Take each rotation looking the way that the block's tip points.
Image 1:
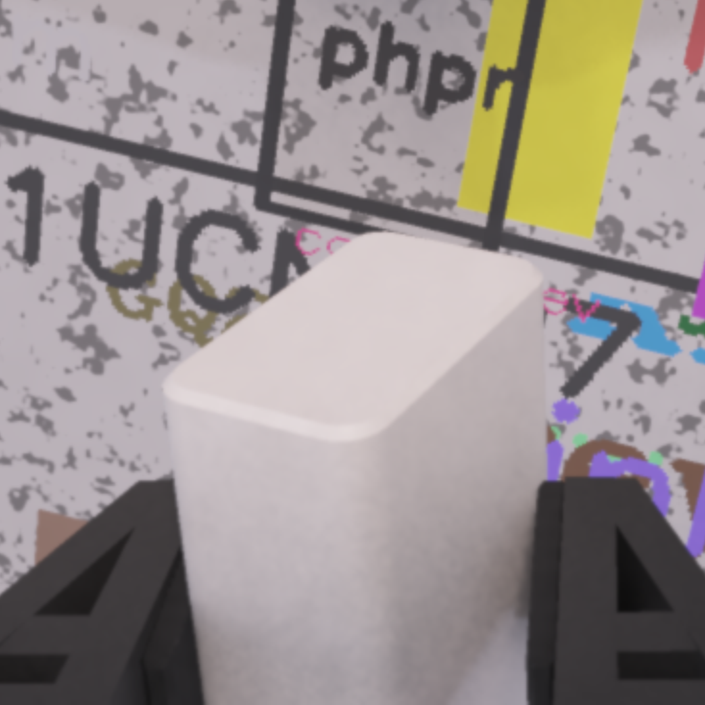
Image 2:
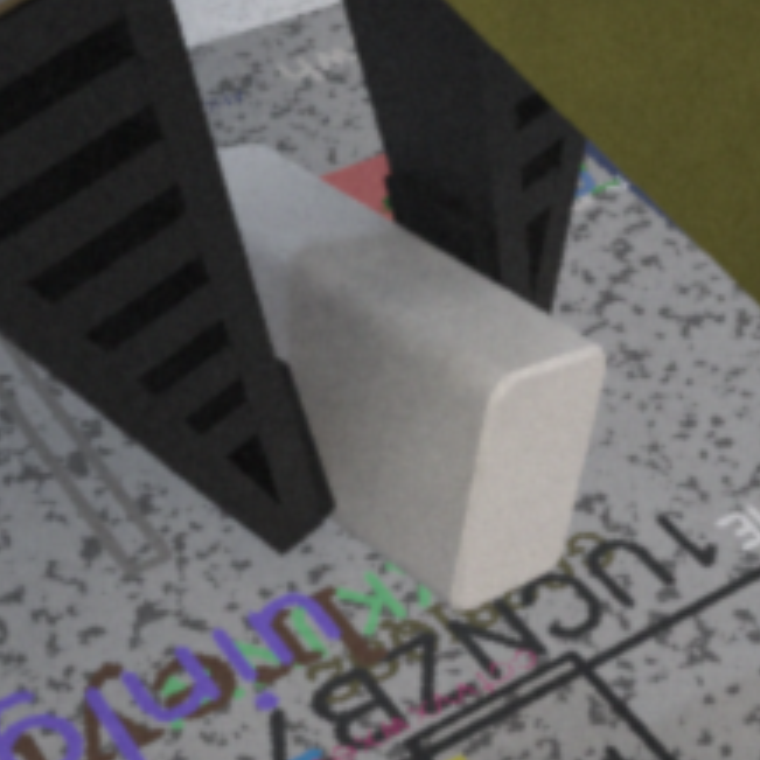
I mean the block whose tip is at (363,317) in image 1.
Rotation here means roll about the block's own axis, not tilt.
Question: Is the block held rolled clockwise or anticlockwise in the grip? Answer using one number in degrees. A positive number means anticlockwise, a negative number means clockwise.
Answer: 24
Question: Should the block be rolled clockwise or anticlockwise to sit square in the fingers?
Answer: clockwise
